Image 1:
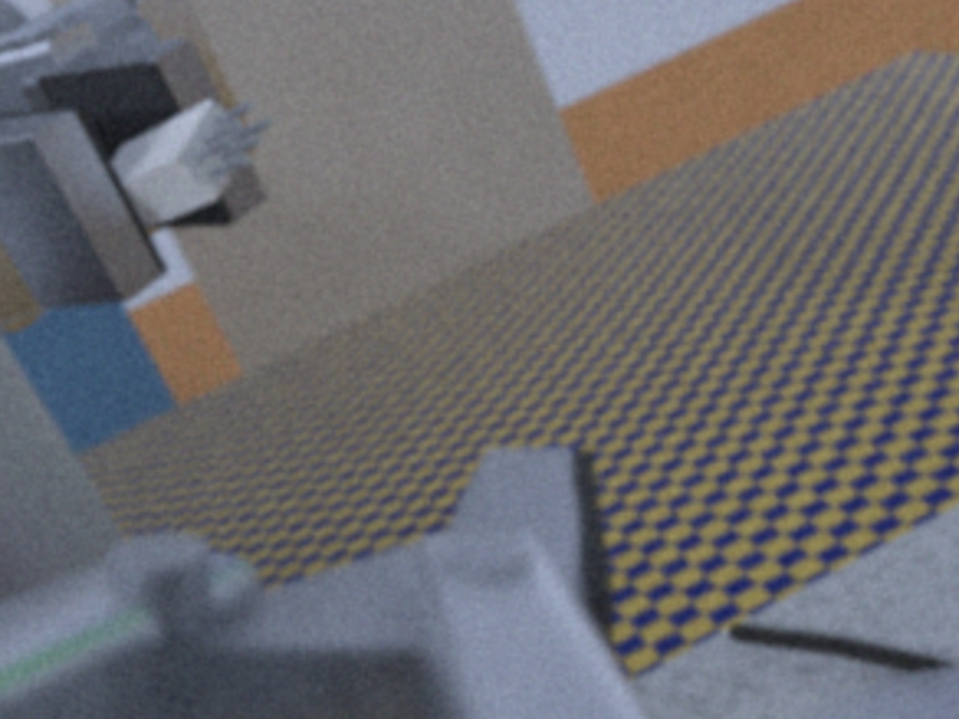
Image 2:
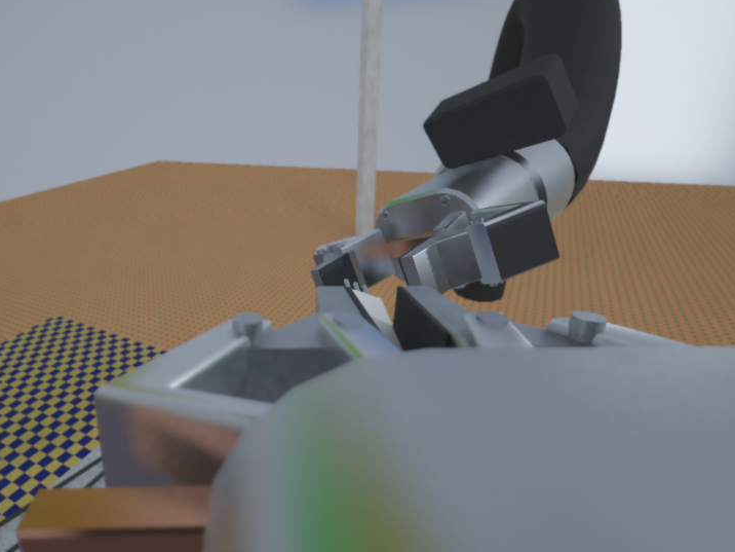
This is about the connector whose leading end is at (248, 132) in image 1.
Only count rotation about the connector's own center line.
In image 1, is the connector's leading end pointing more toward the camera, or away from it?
toward
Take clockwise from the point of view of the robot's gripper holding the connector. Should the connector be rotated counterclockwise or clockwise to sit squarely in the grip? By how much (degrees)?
counterclockwise, 20°
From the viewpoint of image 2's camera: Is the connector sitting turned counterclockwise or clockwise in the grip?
clockwise
